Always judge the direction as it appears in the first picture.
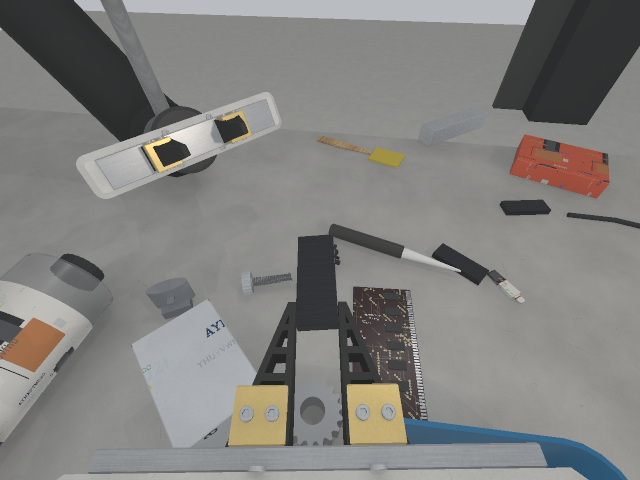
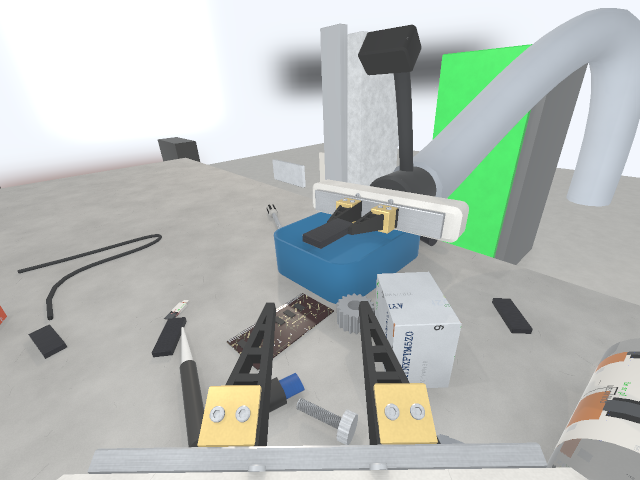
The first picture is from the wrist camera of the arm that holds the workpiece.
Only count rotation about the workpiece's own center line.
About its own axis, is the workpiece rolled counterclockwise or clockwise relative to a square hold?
Counterclockwise
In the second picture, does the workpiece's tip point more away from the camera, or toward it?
Toward
